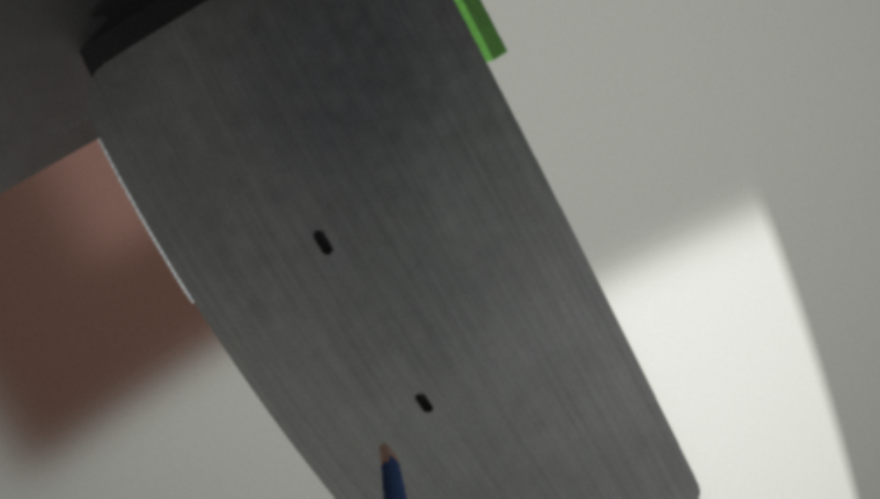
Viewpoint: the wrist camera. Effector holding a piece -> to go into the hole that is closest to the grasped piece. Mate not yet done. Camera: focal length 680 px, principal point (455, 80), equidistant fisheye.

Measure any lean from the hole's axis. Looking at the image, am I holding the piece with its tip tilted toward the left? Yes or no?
Yes

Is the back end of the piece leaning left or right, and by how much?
Right, 6°

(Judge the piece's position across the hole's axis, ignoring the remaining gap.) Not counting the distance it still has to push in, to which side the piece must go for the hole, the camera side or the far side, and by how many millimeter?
To the camera side, 3.5 mm.

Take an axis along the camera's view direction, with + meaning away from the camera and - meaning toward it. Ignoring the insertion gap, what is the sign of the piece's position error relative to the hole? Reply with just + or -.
+

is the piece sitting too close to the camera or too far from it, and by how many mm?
too far from the camera, 3.5 mm

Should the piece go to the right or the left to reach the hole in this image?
The right

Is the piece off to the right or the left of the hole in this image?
The left

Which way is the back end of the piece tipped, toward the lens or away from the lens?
Toward the lens

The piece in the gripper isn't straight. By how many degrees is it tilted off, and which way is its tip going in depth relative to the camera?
11°, tip away from the camera
